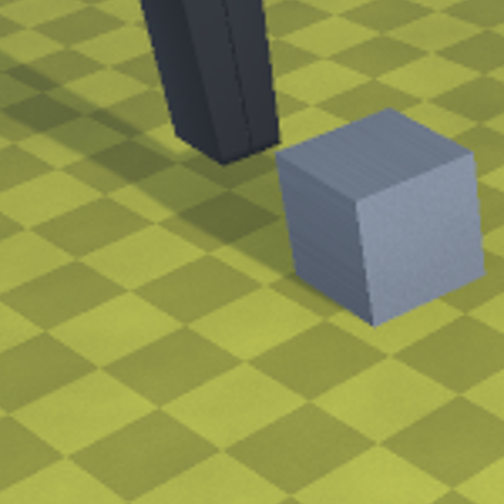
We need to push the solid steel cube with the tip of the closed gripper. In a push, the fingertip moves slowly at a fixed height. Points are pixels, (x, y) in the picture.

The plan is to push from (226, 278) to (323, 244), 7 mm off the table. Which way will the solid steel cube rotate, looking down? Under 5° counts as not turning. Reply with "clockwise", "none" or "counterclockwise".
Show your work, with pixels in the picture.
In the picture, it goes mostly right.
The center of mass is at (382, 215). Projected to the push's height, it's at (386, 248).
The push's line passes above the center of mass.
Pushing right, above the center of mass, turns it clockwise.
Answer: clockwise
